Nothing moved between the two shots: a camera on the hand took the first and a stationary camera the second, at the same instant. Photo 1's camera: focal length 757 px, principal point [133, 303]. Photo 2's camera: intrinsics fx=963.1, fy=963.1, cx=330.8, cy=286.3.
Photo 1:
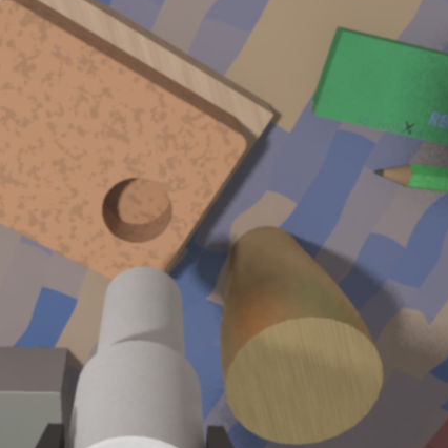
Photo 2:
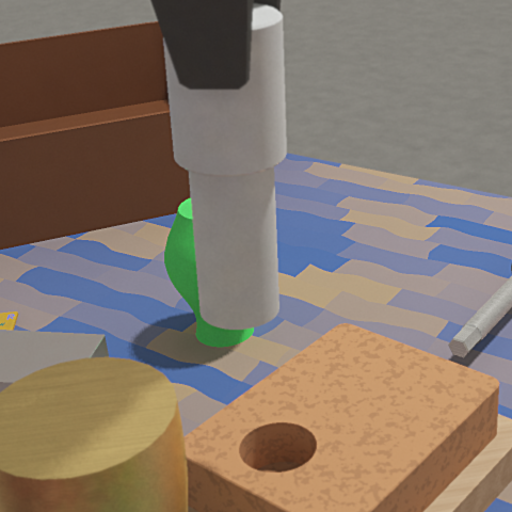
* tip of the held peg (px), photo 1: [143, 301]
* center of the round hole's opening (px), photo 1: [137, 211]
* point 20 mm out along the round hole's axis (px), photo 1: [136, 241]
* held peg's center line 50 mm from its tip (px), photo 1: [136, 433]
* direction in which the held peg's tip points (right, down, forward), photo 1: [0.03, -0.47, 0.88]
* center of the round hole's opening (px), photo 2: [278, 446]
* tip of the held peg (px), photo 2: [239, 309]
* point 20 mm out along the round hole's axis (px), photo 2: [271, 381]
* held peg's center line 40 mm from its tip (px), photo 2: [229, 143]
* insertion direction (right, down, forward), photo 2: [0.05, 0.87, 0.50]
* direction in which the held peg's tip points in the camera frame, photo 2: [0.01, 0.87, 0.49]
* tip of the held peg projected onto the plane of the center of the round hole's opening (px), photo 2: [255, 450]
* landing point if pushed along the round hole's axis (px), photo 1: [143, 228]
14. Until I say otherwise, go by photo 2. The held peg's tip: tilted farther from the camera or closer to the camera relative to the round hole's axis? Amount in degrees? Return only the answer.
closer, 0.7°
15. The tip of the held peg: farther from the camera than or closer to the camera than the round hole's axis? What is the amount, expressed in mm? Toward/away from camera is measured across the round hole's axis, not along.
closer, 0.3 mm
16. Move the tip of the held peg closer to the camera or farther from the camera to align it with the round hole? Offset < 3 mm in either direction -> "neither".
neither
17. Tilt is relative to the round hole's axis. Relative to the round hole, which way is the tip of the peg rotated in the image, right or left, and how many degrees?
Left, 2.5 degrees
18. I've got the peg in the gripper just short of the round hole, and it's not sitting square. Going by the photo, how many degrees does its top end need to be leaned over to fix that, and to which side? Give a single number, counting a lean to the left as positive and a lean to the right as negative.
2.5°
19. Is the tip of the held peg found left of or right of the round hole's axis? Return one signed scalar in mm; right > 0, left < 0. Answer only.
-5.6
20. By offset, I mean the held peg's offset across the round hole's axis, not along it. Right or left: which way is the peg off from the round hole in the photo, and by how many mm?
Left, 5.6 mm
